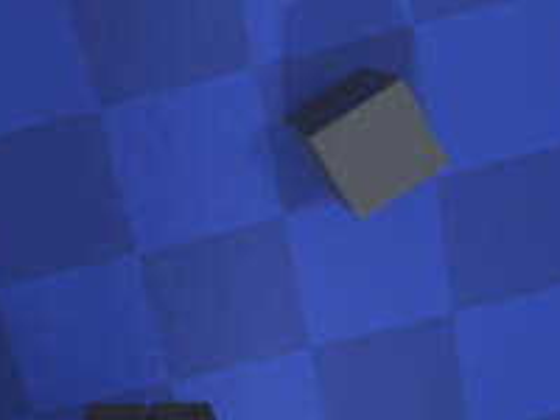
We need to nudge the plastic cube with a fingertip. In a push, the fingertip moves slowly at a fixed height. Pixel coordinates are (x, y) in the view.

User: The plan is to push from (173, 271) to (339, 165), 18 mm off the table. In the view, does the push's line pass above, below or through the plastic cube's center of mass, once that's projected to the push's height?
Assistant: Through it

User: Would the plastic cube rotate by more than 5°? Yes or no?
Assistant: No
